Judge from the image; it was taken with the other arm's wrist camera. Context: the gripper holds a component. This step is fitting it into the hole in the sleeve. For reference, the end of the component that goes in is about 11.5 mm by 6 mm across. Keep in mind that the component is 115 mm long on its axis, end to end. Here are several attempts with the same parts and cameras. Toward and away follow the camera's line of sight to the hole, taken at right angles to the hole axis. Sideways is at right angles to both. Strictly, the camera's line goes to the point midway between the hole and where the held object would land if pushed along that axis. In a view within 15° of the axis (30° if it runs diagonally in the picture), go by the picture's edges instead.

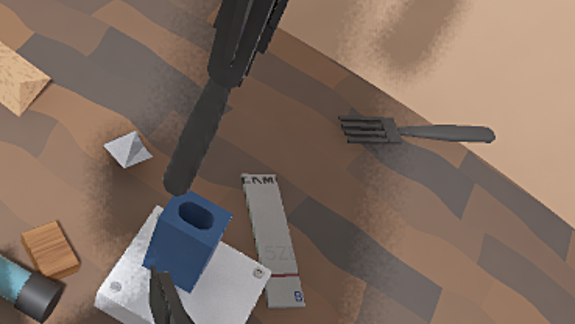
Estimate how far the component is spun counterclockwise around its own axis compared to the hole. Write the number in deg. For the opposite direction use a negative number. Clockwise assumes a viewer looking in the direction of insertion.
0
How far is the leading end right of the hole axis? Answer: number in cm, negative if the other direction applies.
-1.23

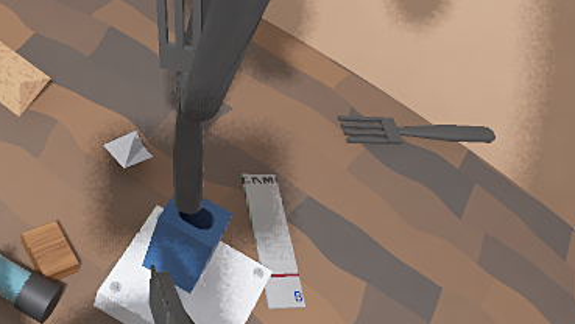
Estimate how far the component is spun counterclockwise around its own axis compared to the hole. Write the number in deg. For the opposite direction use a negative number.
10
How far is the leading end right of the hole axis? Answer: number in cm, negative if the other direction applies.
-0.42

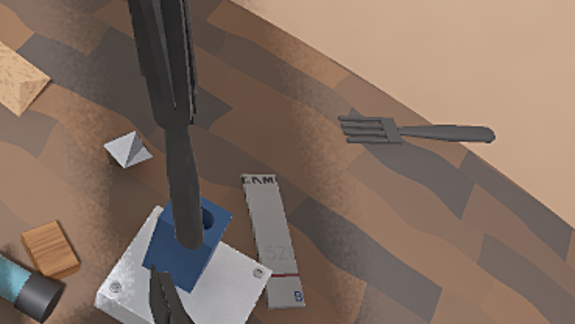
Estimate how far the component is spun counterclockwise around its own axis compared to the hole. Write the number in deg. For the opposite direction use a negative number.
1

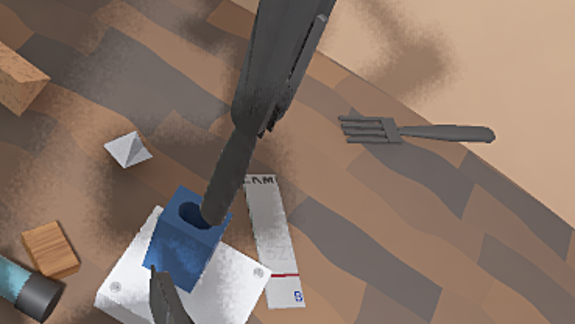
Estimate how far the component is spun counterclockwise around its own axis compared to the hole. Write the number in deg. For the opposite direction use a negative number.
-21
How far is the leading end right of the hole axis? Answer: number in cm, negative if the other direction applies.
0.52

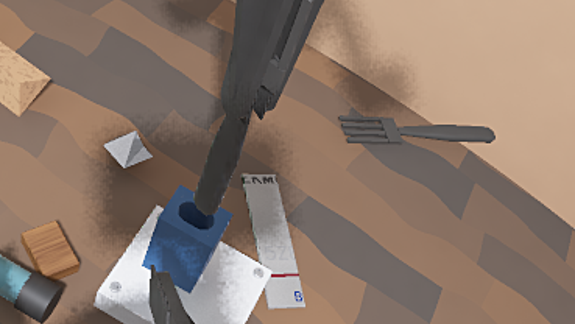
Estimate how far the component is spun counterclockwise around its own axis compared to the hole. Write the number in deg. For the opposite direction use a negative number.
-17
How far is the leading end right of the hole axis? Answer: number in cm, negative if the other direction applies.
0.15

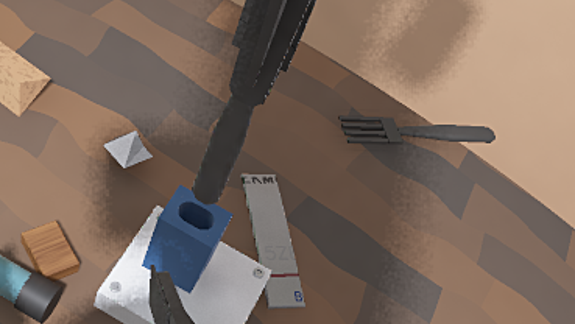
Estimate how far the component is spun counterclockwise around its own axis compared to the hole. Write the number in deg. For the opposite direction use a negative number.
0
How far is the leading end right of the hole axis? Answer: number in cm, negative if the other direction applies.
0.00

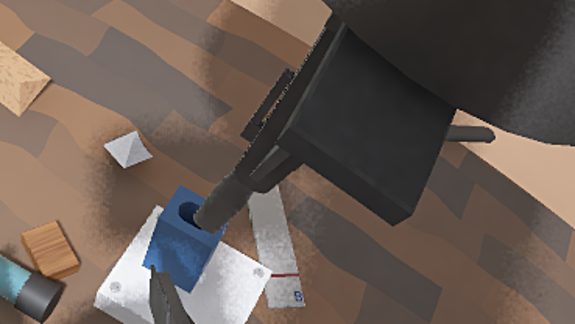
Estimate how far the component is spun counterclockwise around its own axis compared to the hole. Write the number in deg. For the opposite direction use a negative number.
-1
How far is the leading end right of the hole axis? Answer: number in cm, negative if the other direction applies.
0.45

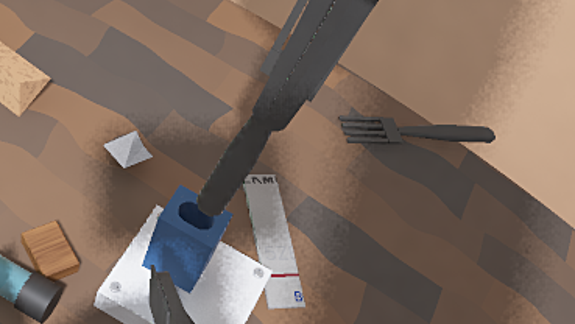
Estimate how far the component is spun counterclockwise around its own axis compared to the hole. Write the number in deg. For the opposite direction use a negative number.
0
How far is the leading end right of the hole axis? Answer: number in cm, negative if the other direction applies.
0.27
